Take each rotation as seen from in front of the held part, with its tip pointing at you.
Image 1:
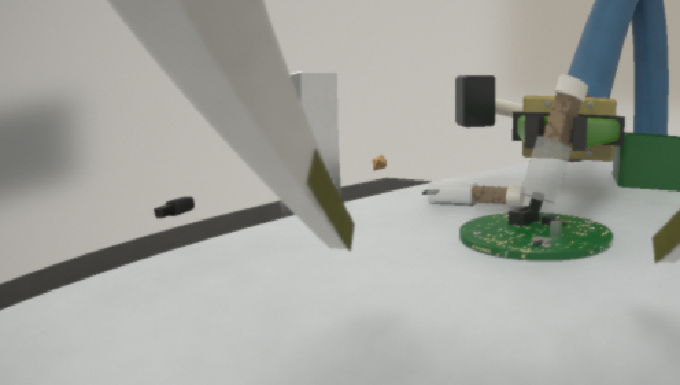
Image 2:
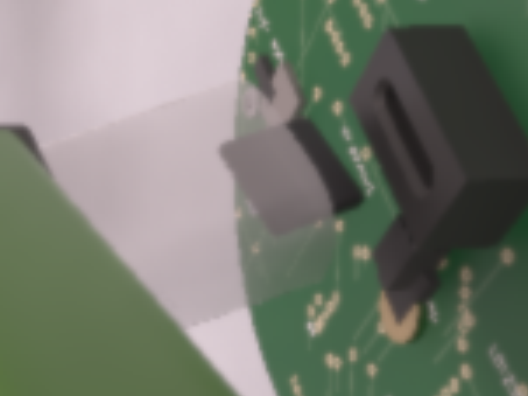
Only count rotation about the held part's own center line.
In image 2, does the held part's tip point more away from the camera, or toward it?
Away
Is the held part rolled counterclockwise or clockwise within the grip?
Counterclockwise
